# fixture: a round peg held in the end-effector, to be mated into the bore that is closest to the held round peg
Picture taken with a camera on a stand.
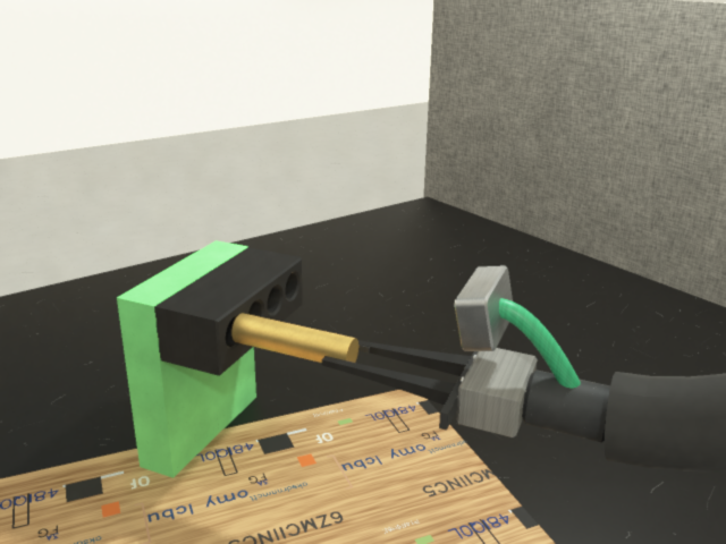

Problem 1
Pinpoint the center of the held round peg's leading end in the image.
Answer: [240, 327]
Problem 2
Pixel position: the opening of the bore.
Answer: [235, 332]
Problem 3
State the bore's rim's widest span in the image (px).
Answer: 31
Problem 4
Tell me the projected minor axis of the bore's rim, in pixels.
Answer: 15
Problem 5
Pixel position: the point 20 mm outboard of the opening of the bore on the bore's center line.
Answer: [255, 336]
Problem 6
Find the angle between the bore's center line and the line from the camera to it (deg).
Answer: 60
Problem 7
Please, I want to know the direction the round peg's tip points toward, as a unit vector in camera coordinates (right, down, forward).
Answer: [-0.92, -0.17, 0.35]
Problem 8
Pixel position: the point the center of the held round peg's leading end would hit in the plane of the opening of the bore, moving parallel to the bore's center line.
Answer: [239, 327]
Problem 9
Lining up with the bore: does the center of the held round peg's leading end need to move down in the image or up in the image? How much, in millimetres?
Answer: 4.5 mm down
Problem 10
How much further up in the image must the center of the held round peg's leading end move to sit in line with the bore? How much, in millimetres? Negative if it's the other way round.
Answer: -4.5
